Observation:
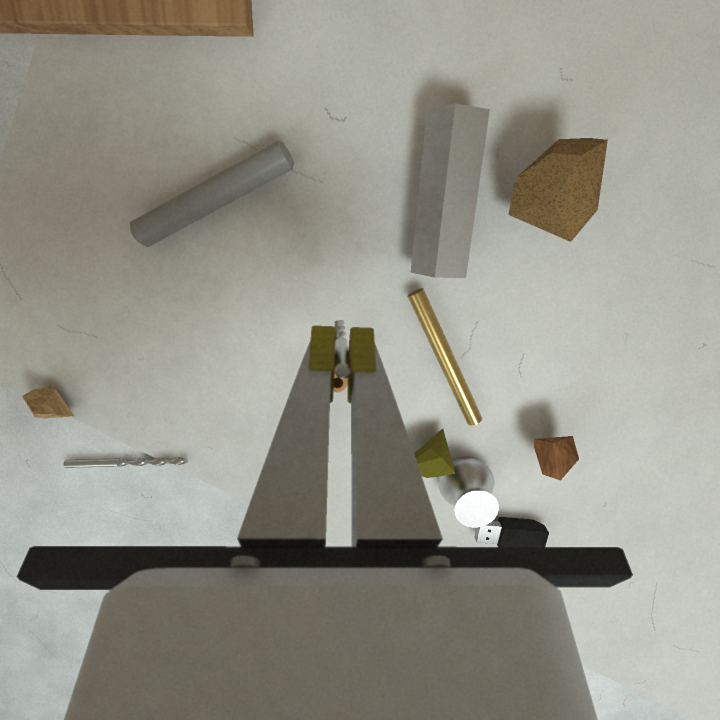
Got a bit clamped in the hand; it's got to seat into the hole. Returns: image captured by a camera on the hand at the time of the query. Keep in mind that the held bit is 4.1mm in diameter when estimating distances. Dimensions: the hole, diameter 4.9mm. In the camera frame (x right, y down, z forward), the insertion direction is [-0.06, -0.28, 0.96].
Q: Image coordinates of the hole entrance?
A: (337, 382)

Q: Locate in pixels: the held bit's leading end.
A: (339, 322)

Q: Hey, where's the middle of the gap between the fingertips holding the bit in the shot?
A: (341, 344)

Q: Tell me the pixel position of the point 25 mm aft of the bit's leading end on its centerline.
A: (340, 336)

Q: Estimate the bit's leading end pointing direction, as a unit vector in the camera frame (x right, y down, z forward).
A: [-0.06, -0.28, 0.96]

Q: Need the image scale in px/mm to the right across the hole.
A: 2.2

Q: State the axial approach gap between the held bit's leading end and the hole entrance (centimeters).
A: 1.39 cm

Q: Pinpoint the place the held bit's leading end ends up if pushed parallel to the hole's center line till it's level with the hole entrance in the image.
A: (338, 316)

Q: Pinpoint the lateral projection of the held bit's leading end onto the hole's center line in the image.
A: (337, 393)

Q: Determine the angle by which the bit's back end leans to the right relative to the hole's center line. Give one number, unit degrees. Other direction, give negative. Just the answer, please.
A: 0.0

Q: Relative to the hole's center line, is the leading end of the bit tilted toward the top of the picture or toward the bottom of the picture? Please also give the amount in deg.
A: 0.0 degrees

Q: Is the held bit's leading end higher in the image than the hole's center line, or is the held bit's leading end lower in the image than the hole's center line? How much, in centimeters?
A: Higher, 3.00 cm

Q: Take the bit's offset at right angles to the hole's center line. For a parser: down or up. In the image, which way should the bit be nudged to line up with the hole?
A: down

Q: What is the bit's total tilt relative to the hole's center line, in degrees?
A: 0.0 degrees
